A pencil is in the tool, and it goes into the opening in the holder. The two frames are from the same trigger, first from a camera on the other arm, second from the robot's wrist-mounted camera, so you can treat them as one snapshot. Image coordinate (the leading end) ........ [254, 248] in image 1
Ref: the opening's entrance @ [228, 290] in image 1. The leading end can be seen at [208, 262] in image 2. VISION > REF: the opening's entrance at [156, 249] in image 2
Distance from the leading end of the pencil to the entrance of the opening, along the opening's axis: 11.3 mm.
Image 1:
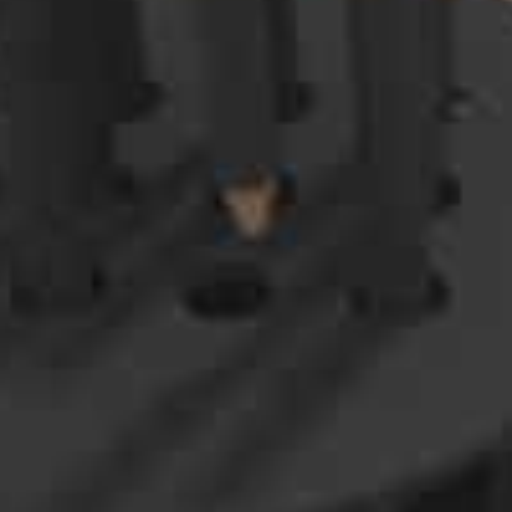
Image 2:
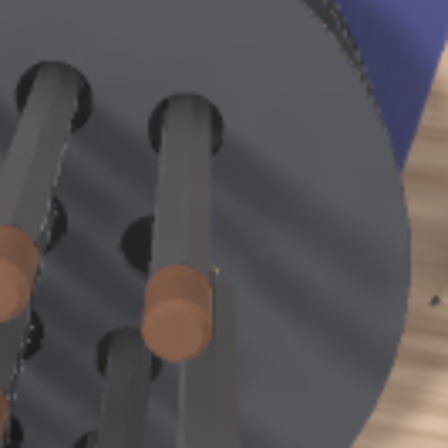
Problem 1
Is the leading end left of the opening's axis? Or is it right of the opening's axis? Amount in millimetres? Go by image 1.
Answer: right, 3 mm
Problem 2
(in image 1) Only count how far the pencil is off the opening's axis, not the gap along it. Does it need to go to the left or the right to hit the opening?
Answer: left
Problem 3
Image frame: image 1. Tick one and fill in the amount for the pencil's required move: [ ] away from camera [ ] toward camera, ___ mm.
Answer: Away from camera, 8 mm
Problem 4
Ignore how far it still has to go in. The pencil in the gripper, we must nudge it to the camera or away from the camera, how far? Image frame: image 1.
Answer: Away from the camera, 8 mm.
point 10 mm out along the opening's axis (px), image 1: [220, 219]
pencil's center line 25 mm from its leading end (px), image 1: [234, 51]
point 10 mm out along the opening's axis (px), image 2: [154, 277]
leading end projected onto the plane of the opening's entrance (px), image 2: [208, 230]
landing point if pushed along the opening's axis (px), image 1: [262, 329]
